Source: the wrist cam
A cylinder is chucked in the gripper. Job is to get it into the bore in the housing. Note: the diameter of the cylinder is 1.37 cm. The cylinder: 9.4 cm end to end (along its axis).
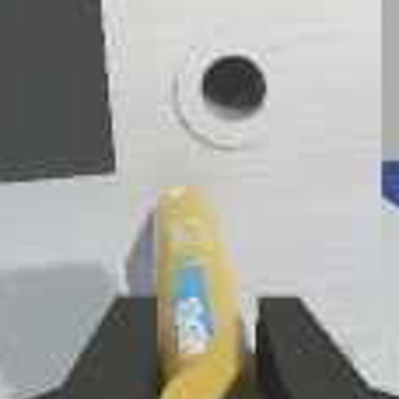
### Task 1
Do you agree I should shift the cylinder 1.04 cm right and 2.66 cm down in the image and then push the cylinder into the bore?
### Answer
Not yet. That move goes the wrong way. Move the cylinder 1.04 cm right and 2.66 cm up in the image. Then guide it straight in.
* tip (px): (185, 218)
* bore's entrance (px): (233, 89)
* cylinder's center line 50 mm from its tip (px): (195, 295)
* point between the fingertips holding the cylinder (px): (206, 349)
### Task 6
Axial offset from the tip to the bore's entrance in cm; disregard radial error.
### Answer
Hard to tell when looking along the axis: about 0.00 to 2.20 cm. A look from the side would settle it.
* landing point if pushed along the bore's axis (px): (185, 210)
